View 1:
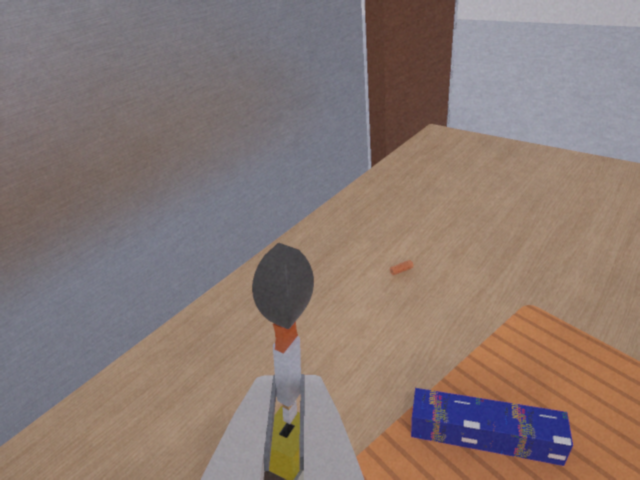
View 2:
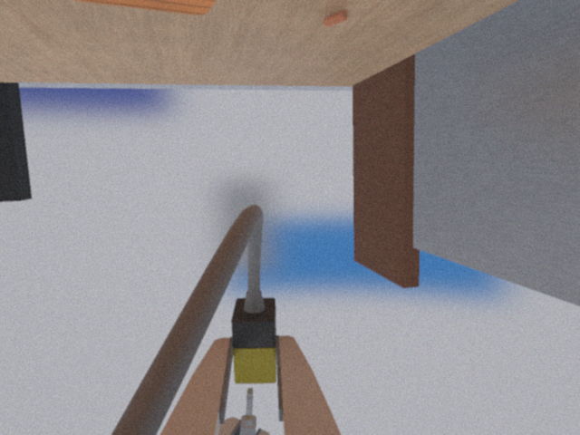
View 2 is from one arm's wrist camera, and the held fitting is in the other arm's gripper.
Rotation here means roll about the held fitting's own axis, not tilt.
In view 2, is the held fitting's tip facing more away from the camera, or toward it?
toward

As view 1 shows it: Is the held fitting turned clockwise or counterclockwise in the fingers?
clockwise

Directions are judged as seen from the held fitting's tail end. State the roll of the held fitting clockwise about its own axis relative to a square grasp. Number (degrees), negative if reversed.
31

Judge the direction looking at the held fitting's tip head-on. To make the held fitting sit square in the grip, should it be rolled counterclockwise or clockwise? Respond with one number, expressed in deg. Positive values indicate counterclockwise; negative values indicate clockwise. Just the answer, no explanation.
-31

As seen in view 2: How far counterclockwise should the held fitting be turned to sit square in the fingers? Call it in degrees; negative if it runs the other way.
-31
